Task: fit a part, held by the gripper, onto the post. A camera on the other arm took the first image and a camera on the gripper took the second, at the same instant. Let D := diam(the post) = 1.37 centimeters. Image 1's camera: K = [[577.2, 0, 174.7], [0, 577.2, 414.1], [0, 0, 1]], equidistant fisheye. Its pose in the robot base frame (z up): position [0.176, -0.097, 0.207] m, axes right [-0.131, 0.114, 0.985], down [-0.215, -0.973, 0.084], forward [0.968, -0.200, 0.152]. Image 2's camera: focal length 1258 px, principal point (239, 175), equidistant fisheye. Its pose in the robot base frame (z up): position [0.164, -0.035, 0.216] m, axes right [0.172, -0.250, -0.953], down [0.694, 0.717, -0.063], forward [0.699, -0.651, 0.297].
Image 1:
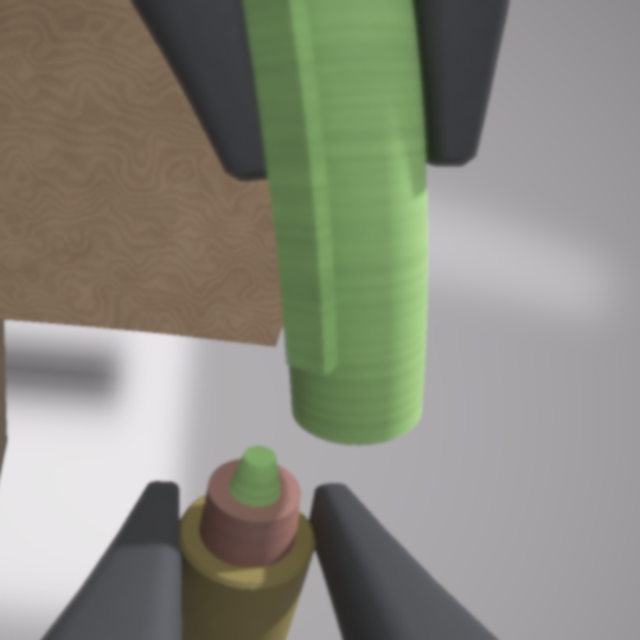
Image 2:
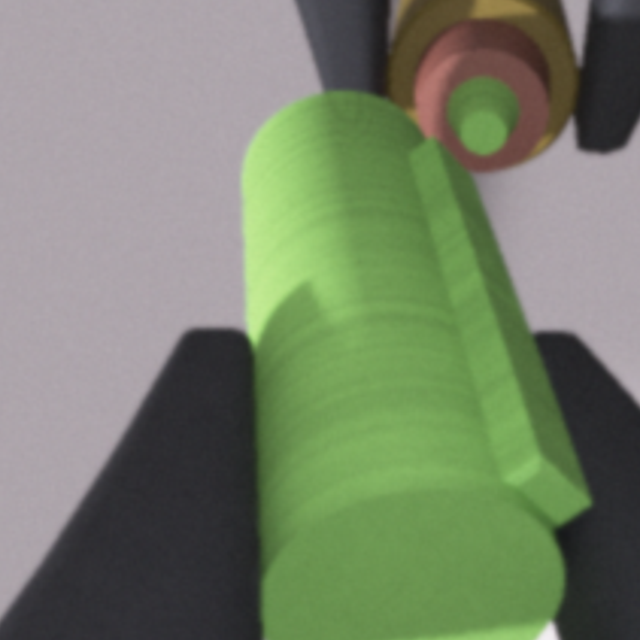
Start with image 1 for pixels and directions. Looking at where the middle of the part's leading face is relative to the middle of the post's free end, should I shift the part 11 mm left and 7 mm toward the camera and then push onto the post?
No. Swing the part's tail end 12° right, pivoting on its leading end. Then make that move, and guide it straight on.
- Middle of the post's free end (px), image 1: (260, 455)
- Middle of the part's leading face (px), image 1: (356, 408)
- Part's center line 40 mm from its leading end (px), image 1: (338, 76)
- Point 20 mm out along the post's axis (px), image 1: (281, 309)
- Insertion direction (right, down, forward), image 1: [-0.03, 0.81, 0.58]
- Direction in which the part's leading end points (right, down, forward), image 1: [0.16, 0.84, 0.52]
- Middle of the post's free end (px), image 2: (483, 133)
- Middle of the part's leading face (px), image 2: (339, 177)
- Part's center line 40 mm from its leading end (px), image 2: (393, 485)
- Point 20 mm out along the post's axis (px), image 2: (484, 228)
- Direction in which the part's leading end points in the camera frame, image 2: [-0.01, -0.46, 0.89]
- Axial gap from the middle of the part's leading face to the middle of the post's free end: 5 mm
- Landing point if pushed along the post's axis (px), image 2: (345, 154)
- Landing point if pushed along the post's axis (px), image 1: (347, 441)

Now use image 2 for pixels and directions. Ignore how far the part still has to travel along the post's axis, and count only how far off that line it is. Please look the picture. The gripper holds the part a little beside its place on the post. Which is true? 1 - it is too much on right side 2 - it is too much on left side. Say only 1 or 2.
2

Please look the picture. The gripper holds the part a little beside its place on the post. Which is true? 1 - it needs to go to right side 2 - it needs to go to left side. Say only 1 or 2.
1
